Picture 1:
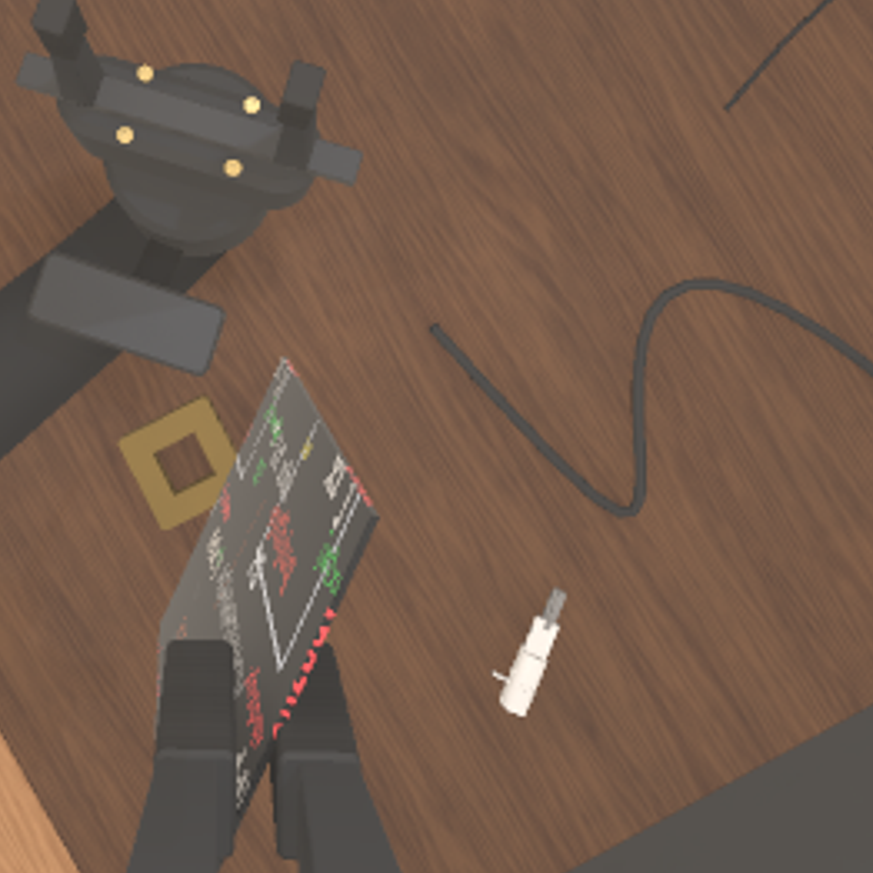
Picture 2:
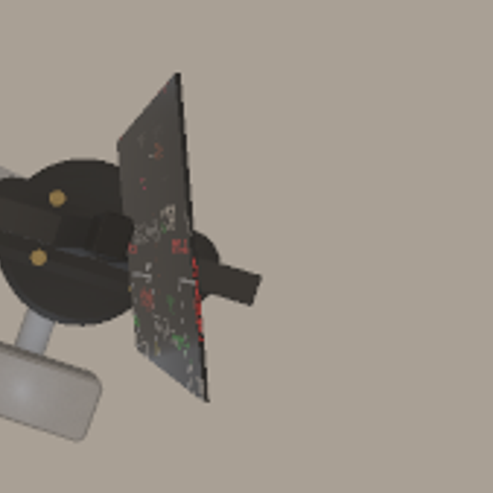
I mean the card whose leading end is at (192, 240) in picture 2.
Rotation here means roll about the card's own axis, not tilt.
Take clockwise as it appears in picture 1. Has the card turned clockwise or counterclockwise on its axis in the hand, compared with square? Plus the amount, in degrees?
24° clockwise
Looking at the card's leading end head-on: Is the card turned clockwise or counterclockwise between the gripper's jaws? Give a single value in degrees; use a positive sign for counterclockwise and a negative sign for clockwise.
+24
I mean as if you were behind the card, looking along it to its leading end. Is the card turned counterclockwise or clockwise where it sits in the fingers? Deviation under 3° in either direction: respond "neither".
clockwise
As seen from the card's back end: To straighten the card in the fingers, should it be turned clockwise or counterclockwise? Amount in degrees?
24° counterclockwise
